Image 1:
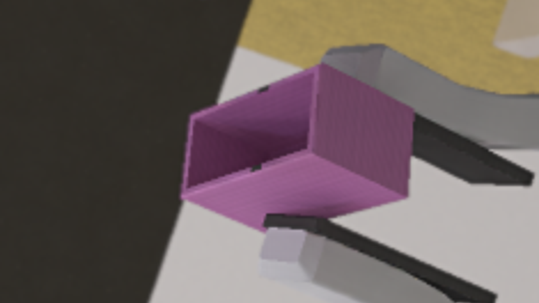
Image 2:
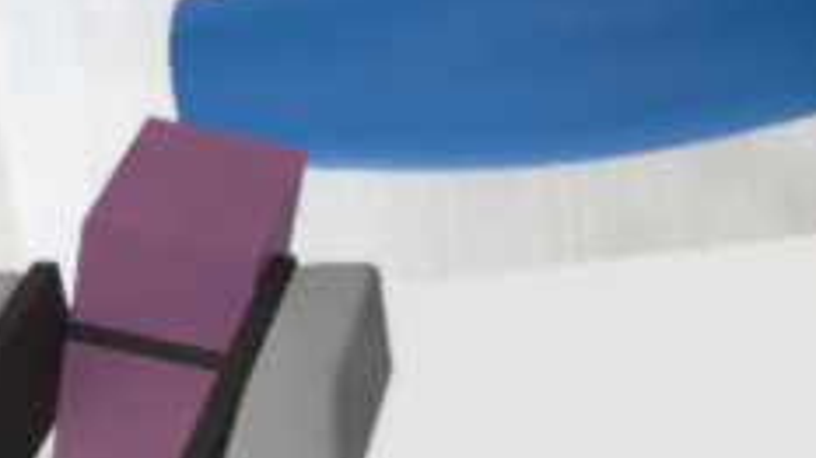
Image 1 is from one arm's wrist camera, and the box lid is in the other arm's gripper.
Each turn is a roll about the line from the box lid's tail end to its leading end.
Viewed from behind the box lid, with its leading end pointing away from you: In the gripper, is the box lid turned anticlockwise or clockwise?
clockwise
